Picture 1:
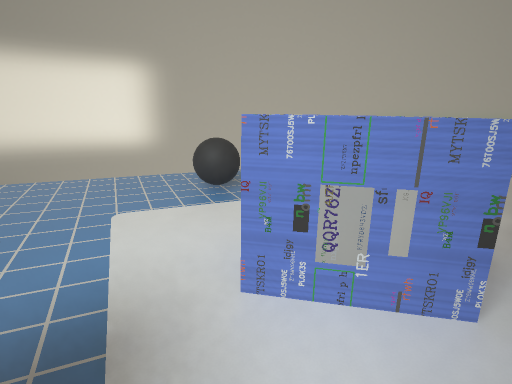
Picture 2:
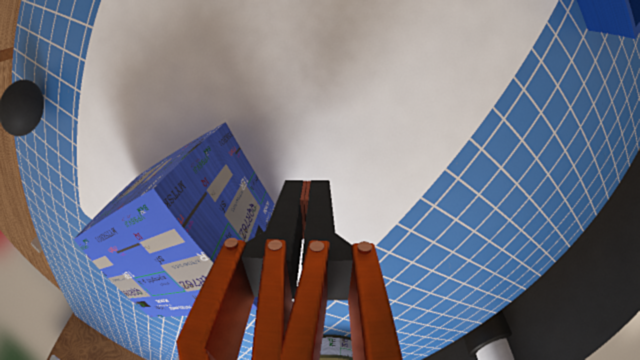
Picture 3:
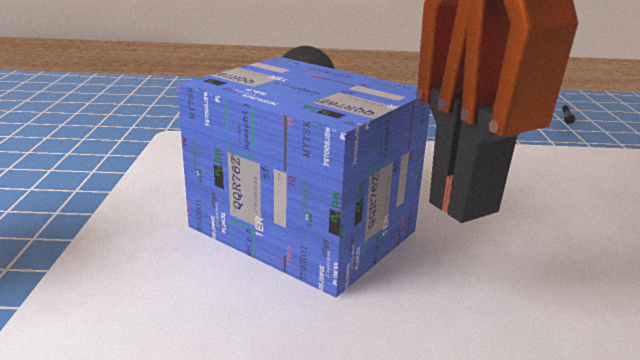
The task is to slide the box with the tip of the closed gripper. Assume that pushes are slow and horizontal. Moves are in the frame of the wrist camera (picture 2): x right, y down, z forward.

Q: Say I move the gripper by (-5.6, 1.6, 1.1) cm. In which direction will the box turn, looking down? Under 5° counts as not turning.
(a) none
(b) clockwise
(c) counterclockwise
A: a
